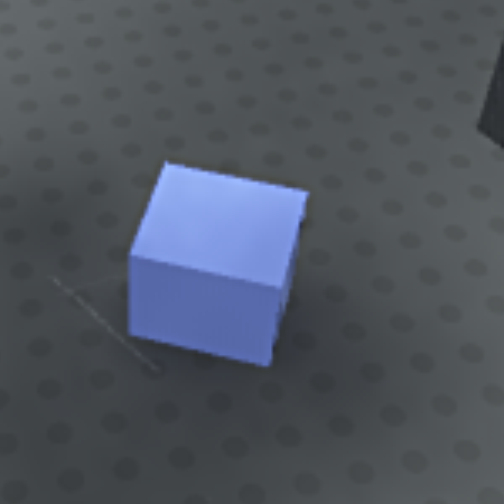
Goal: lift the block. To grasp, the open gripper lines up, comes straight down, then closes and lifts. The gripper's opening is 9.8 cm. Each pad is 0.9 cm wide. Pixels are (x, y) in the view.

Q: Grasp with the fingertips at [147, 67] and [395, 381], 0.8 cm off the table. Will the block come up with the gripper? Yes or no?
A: No
